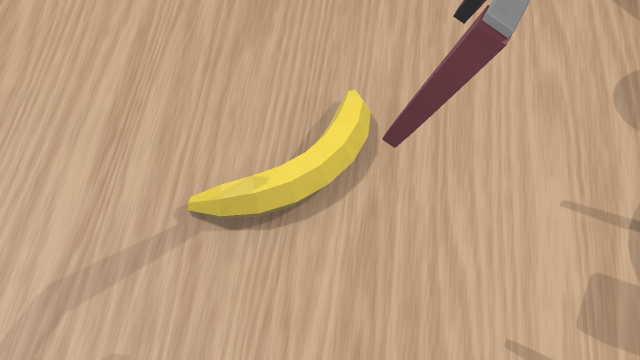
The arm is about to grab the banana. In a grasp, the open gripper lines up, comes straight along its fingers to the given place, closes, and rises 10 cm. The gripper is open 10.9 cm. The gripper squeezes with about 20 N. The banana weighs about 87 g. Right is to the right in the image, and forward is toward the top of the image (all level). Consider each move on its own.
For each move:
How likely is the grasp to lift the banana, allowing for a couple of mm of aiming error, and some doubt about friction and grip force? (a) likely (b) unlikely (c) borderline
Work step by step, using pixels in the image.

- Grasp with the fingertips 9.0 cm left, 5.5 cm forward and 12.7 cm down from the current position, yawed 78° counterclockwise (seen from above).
Open fingertips: [230, 116] and [346, 182]
Their height above the table: 0.9 cm
Way in: clear.
The fingers overlap it by 2.3 cm from their tips.
Width at the pads: 3.3 cm
Once gripped, the pads press on it about 10° from head-on.
Weight: about 87 g
Center of mass: [303, 164]
The pads can hold that.
Answer: a

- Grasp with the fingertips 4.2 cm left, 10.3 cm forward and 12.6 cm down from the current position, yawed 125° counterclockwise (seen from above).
Open fingertips: [280, 110] and [420, 91]
Their height above the table: 0.9 cm
Way in: clear.
The fingers overlap it by 0.6 cm from their tips.
They meet a corner or a slope.
That's too steep for friction to hold.
Answer: b

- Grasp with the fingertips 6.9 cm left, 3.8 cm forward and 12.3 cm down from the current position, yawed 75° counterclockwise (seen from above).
Open fingertips: [259, 127] and [374, 200]
Their height above the table: 1.2 cm
Way in: clear.
The fingers overlap it by 1.9 cm from their tips.
Width at the pads: 3.1 cm
Once gripped, the pads press on it head-on.
Weight: about 87 g
Center of mass: [303, 164]
The pads can hold that.
Answer: a

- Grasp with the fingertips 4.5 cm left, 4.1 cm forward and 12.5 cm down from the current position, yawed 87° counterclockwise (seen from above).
Open fingertips: [283, 134] and [417, 188]
Their height above the table: 1.1 cm
Way in: clear.
The fingers overlap it by 2.0 cm from their tips.
Width at the pads: 3.3 cm
Once gripped, the pads press on it about 10° from head-on.
Weight: about 87 g
Center of mass: [303, 164]
The pads can hold that.
Answer: a
